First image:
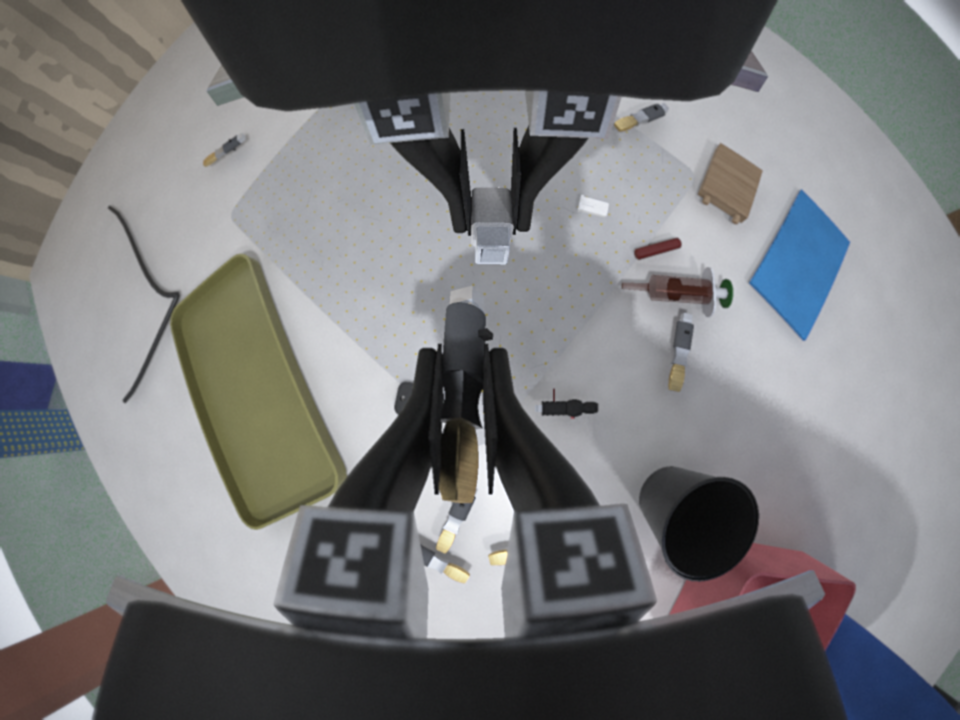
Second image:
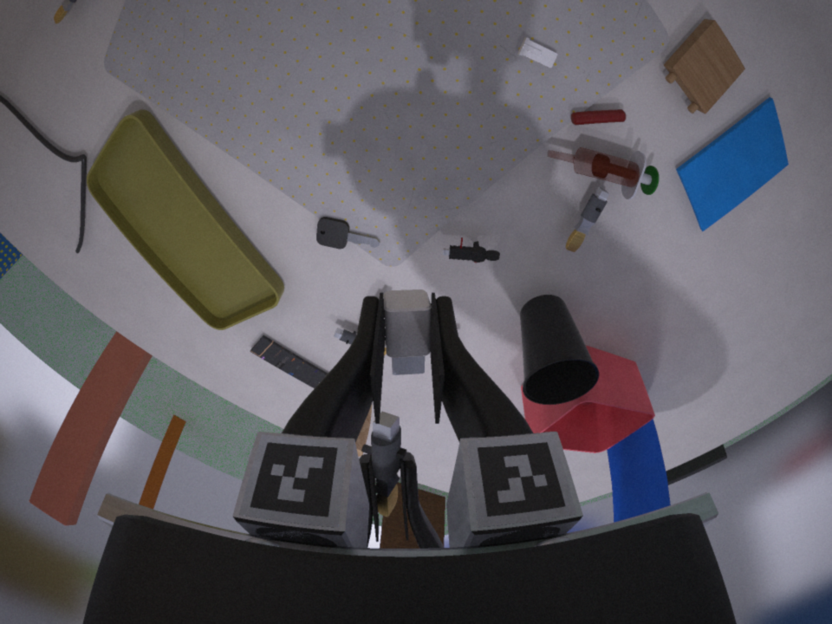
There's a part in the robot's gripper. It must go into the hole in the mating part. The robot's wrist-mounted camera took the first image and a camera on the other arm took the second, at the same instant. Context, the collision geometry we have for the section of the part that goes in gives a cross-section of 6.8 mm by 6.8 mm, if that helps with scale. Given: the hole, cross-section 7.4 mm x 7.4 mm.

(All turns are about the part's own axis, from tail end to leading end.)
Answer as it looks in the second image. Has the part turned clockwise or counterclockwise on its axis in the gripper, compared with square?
clockwise

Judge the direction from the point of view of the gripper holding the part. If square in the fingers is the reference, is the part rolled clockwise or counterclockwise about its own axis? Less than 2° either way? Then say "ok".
counterclockwise

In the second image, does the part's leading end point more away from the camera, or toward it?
toward

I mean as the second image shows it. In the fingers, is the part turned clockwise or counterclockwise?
clockwise

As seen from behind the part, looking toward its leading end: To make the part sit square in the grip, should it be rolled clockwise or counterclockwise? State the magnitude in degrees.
clockwise, 29°
